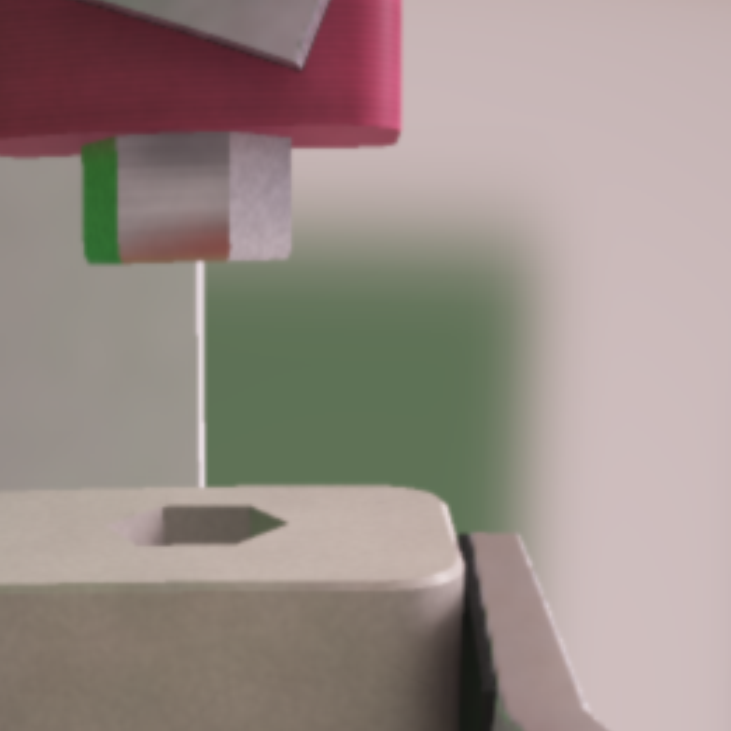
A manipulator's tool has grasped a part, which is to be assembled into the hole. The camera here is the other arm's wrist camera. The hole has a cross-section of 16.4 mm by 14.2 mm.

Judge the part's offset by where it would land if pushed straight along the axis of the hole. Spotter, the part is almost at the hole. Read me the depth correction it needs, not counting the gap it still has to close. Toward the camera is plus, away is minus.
-16.4 mm
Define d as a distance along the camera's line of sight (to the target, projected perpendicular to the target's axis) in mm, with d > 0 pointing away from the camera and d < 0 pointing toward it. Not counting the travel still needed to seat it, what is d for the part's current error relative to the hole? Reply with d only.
-16.4
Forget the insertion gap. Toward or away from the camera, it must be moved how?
Away from the camera
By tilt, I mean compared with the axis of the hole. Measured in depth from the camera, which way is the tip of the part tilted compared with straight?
Toward the camera
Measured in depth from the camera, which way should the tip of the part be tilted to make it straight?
Away from the camera
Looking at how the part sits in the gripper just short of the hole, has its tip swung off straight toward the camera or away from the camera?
Its tip has swung 2° toward the camera.
